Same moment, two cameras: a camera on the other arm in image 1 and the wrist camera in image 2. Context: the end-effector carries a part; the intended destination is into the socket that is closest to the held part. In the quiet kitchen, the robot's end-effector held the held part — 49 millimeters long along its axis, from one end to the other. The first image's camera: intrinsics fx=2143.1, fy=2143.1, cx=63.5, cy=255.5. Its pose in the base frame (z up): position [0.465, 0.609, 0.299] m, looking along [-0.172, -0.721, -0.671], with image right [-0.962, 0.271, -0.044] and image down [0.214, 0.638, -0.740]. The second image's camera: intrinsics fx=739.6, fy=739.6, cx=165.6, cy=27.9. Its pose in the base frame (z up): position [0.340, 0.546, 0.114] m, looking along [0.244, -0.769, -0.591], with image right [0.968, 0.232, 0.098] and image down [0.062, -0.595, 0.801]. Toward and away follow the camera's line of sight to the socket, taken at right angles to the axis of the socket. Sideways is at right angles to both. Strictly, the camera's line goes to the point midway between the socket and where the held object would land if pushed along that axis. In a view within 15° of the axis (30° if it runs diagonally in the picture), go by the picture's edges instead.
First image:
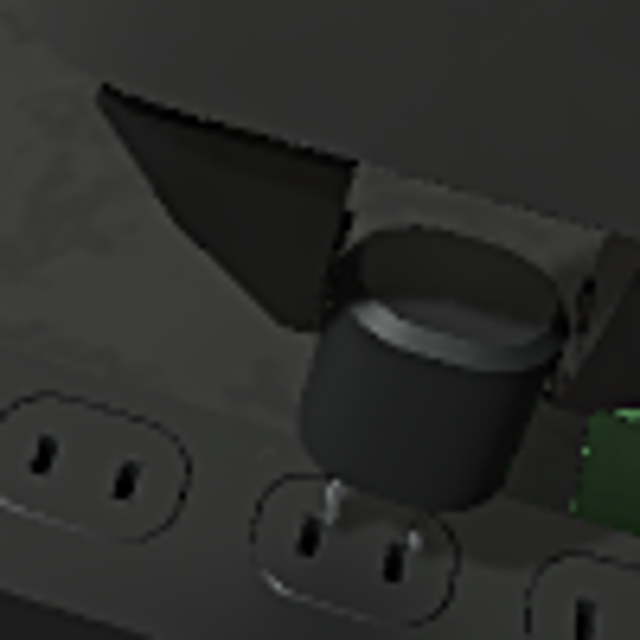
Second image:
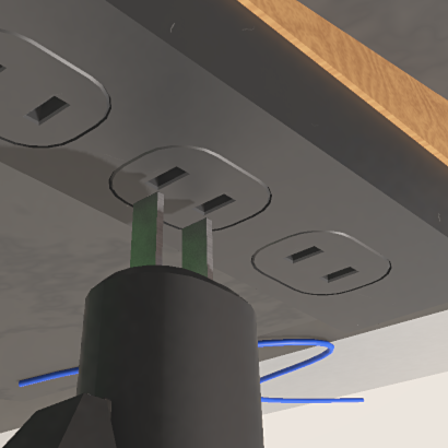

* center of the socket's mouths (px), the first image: [354, 547]
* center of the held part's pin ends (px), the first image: [373, 521]
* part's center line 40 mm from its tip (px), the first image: [440, 334]
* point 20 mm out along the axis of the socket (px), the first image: [385, 459]
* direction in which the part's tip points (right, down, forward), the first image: [-0.12, 0.70, 0.70]
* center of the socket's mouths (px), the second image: [190, 192]
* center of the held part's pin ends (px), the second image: [173, 210]
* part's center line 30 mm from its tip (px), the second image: [170, 382]
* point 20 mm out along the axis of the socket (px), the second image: [191, 296]
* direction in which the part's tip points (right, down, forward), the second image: [0.02, -0.73, 0.69]
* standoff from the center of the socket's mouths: 3.3 mm
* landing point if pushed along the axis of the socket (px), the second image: [173, 194]
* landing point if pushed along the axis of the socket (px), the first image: [368, 535]
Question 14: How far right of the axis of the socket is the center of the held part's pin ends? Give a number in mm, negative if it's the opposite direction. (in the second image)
-3.3
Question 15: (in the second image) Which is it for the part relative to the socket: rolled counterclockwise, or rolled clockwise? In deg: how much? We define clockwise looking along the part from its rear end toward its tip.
0.0 deg
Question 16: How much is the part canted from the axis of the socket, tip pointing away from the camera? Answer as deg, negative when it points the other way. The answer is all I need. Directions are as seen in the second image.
0.0
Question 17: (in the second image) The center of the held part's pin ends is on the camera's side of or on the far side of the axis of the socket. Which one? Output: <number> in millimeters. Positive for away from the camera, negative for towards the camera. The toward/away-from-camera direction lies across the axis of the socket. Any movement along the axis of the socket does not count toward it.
1.0
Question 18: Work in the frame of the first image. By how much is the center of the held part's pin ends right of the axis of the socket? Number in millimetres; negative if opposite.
1.3
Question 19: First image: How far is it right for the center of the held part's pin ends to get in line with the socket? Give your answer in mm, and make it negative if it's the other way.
-1.3
